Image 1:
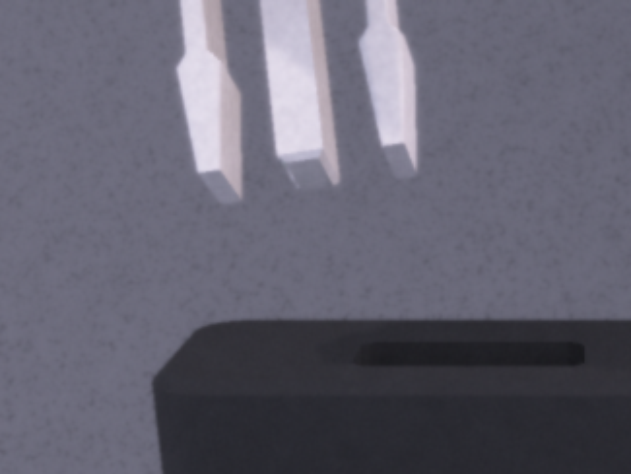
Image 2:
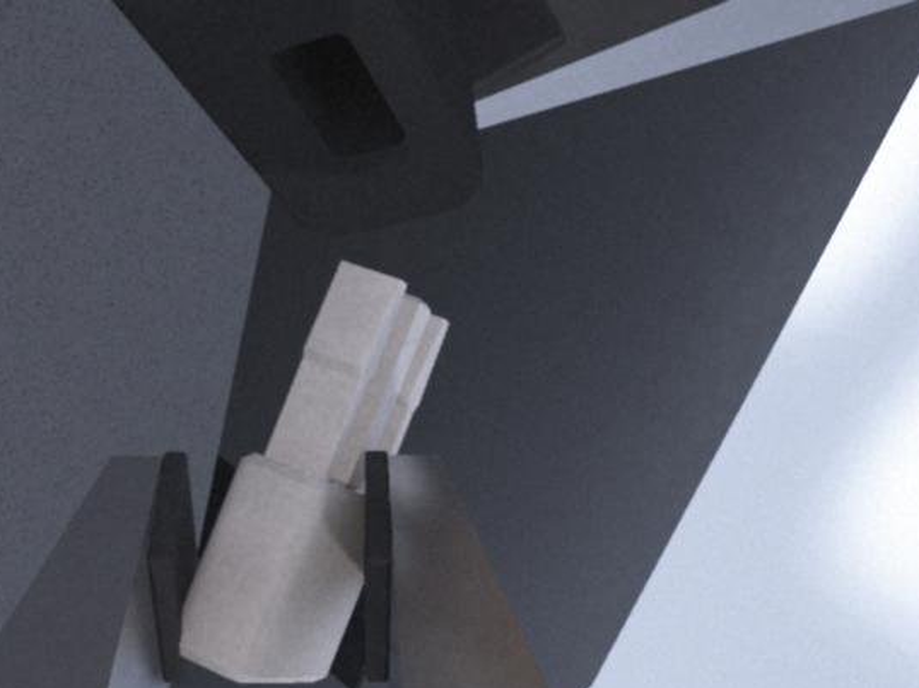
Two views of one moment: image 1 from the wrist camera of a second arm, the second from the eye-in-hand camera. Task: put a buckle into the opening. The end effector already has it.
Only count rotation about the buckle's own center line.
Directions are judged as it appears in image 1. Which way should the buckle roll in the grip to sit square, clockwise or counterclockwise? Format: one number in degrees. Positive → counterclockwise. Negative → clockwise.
22
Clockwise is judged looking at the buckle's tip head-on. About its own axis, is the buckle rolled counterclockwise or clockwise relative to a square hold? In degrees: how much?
Clockwise, 22°
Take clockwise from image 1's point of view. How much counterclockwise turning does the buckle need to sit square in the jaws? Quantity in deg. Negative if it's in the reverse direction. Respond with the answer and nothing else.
22
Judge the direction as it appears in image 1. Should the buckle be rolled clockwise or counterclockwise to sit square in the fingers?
Counterclockwise
